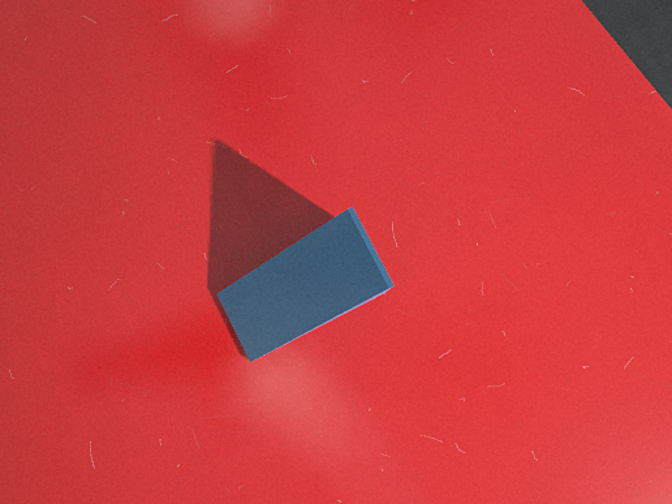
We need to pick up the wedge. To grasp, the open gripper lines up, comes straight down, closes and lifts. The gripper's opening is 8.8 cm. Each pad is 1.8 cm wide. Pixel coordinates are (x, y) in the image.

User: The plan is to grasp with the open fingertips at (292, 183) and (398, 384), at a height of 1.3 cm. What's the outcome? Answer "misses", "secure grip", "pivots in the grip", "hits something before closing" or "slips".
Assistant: secure grip
